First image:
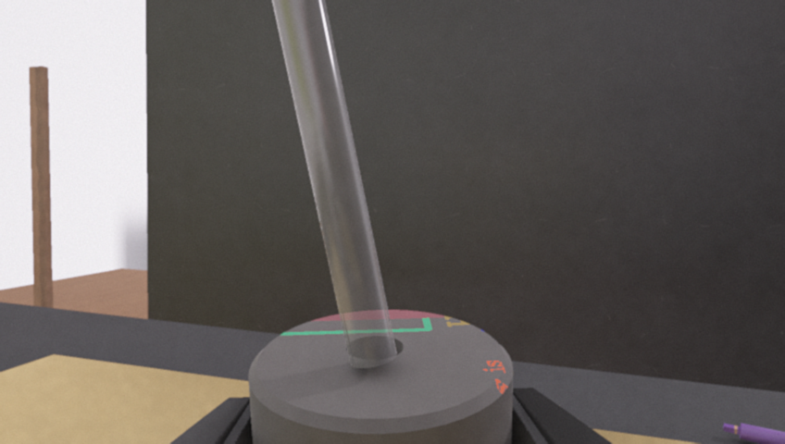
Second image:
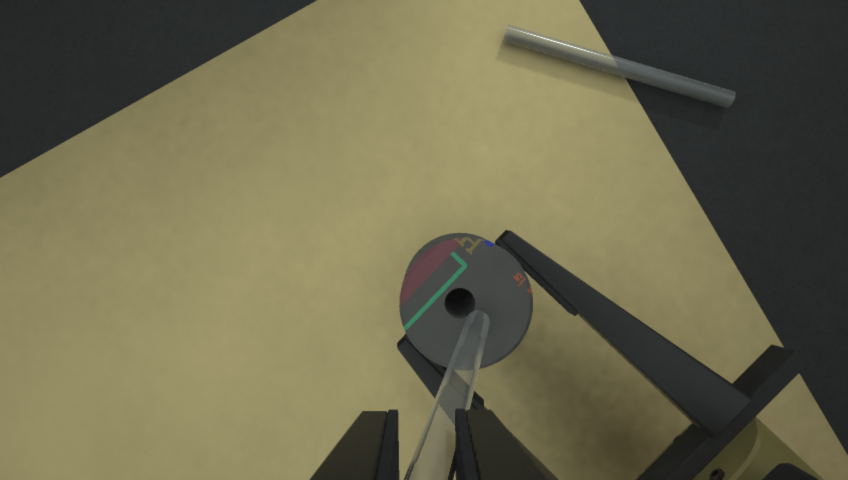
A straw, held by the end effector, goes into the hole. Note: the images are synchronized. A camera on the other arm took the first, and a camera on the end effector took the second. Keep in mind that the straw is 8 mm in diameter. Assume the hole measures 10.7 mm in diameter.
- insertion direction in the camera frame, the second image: [0.00, -0.06, 1.00]
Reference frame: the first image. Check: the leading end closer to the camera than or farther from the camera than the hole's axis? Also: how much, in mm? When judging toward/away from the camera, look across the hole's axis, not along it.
closer, 8.7 mm
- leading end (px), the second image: [477, 321]
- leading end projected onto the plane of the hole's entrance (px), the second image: [477, 320]
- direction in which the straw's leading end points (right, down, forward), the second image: [0.18, -0.13, 0.98]
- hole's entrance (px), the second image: [459, 303]
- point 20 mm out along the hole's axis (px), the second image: [464, 314]
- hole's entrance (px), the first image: [375, 347]
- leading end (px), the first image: [373, 358]
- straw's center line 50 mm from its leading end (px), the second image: [461, 373]
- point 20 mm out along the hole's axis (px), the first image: [372, 242]
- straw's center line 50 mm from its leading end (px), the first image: [311, 60]
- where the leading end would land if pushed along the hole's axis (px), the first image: [373, 368]
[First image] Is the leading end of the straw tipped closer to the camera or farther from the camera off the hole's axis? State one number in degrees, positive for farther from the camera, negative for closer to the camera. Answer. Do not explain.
-5
